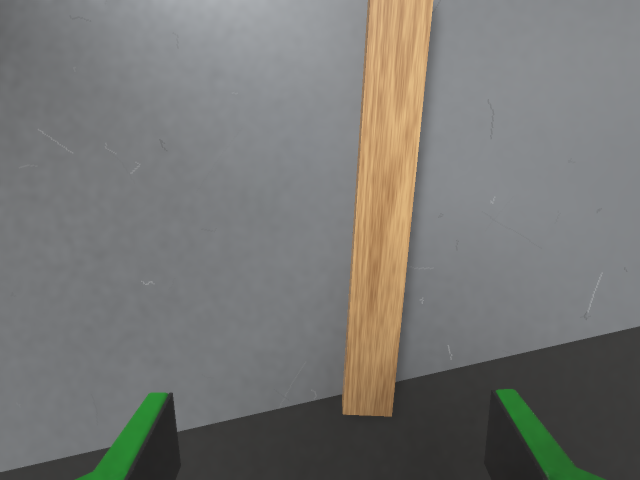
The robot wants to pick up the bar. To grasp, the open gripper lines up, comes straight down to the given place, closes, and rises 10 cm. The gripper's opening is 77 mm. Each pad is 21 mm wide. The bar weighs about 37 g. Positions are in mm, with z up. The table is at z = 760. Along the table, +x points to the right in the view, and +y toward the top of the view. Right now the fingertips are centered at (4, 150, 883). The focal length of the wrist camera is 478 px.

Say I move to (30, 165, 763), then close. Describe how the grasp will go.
It's held firmly, and lifts cleanly.

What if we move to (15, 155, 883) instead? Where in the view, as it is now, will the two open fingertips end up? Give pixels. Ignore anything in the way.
(220, 409) and (535, 406)

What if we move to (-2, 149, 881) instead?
(154, 427) and (459, 424)
